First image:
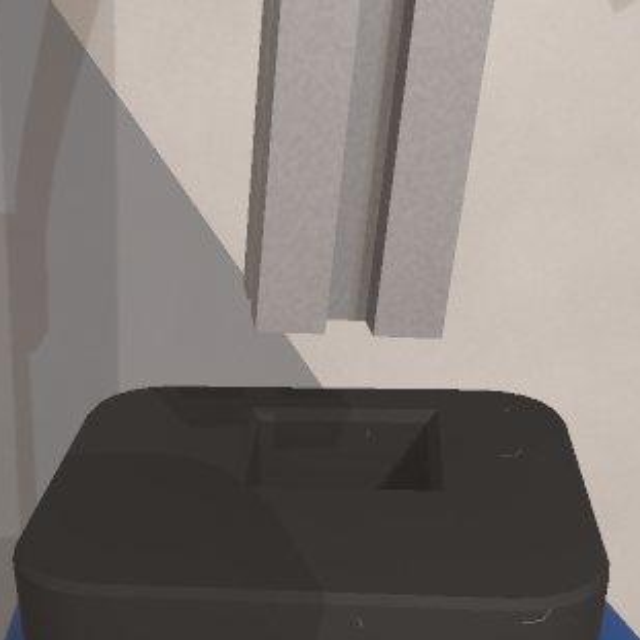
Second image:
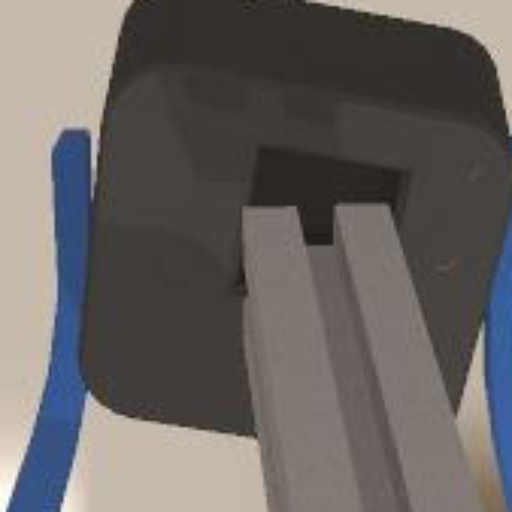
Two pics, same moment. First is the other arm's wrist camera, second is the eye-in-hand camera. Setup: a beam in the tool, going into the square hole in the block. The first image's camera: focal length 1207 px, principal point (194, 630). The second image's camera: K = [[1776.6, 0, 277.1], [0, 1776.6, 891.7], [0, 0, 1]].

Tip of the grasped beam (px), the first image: (336, 309)
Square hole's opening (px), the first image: (339, 445)
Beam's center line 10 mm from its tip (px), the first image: (350, 186)
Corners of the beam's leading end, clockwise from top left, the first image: (243, 282), (407, 289), (441, 339), (255, 331)
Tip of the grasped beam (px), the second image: (314, 276)
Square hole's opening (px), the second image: (317, 232)
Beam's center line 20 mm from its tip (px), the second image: (333, 364)
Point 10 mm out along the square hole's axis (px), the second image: (318, 273)
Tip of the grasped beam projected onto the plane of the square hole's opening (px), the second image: (313, 226)
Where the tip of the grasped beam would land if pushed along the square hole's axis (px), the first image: (333, 442)

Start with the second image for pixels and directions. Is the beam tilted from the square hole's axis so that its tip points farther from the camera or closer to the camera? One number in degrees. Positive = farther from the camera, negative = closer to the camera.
1.2

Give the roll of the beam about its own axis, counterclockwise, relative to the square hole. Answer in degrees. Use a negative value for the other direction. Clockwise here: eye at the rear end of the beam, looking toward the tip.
9.6

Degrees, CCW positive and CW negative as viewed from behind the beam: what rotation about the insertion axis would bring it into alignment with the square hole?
-9.6°

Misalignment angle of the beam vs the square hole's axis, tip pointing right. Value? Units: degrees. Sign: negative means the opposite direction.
-5.1

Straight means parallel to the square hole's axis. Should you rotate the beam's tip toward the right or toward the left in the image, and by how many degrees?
Toward the right, 5.1°

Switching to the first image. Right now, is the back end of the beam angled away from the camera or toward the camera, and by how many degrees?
Away from the camera, 2.1 degrees

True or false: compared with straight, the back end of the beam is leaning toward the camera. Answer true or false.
false
